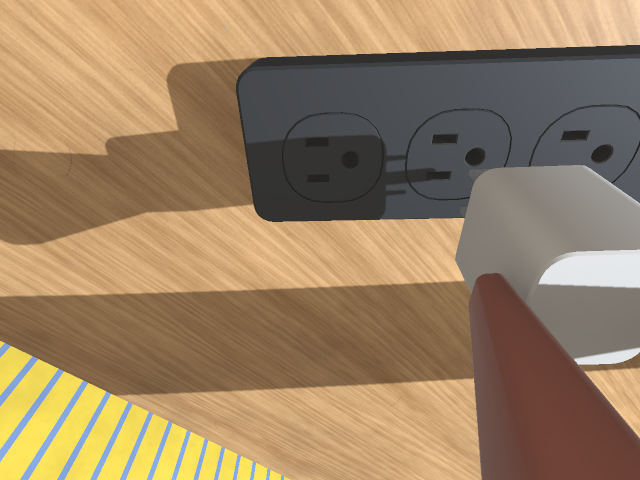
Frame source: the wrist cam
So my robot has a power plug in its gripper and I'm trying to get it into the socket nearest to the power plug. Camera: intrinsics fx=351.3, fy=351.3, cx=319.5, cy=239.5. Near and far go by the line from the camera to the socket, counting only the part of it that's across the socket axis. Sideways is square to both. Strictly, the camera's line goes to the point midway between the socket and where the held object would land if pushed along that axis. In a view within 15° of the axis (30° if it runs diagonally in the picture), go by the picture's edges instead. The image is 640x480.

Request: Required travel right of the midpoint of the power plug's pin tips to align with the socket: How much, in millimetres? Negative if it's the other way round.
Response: -1.6
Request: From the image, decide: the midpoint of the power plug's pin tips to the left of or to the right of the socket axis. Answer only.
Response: Right
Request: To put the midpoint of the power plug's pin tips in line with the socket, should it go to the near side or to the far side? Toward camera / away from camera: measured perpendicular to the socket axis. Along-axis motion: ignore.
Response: Near side
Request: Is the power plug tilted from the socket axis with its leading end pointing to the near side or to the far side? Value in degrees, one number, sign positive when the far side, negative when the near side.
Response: -2
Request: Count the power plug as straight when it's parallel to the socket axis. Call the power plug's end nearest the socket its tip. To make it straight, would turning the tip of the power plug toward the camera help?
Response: No
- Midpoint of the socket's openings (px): (457, 157)
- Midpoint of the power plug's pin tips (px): (491, 189)
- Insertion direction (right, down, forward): [0.01, -0.56, 0.83]
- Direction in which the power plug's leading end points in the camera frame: [0.00, -0.60, 0.80]
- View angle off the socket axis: 29°
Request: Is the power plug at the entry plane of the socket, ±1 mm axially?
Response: No
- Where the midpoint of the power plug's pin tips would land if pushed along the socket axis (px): (474, 170)
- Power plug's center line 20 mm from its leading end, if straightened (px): (522, 224)
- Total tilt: 3°
